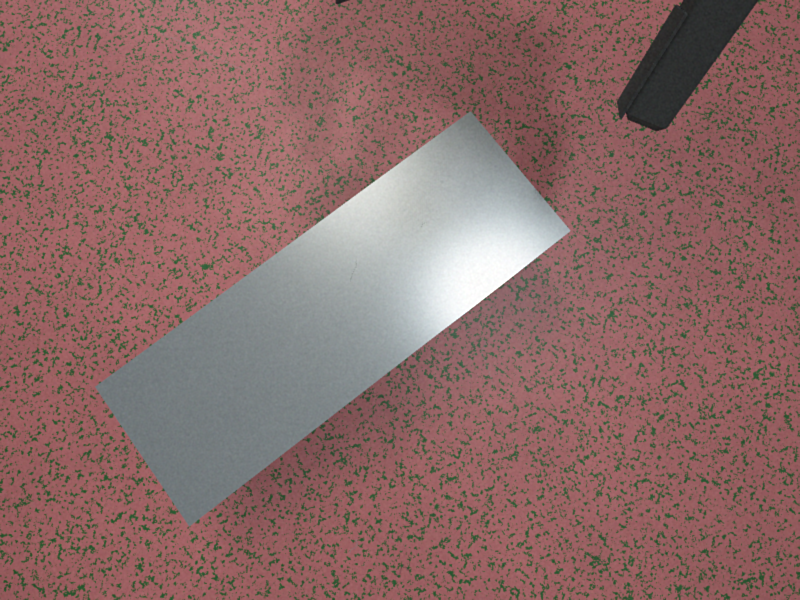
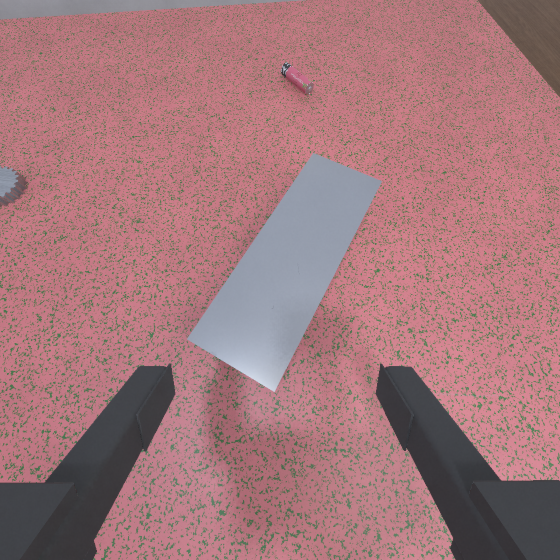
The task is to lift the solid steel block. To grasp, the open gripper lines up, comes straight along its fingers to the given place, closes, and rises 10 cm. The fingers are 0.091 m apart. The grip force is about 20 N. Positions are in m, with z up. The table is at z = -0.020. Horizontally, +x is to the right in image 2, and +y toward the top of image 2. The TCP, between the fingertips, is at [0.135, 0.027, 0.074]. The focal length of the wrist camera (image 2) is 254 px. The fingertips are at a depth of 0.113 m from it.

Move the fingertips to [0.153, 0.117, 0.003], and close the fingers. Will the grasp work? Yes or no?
No

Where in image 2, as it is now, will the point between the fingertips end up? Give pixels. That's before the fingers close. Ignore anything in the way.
[298, 265]

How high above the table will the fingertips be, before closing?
0.023 m

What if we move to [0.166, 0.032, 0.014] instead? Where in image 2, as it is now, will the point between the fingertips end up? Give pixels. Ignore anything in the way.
[323, 372]

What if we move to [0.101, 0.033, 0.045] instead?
[215, 367]

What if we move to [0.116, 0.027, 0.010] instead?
[248, 379]

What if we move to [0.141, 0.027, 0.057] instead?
[288, 379]

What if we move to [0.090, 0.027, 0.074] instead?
[174, 378]

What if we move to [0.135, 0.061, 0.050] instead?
[276, 317]

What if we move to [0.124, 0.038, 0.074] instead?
[252, 353]

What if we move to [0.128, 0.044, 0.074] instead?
[261, 341]
